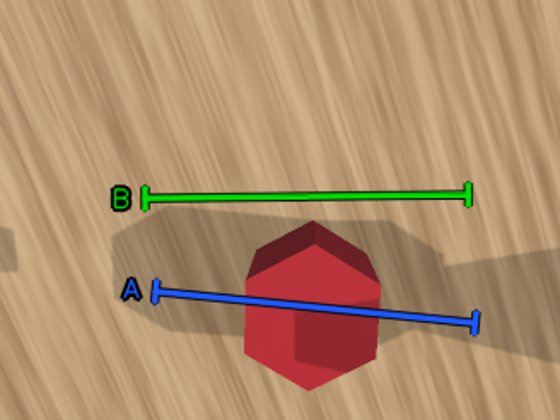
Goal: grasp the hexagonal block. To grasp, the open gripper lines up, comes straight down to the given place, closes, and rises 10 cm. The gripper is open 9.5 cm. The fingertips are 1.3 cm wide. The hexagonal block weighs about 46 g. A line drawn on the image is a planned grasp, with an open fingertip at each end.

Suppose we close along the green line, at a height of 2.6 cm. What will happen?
The fingers miss it, and close on air.
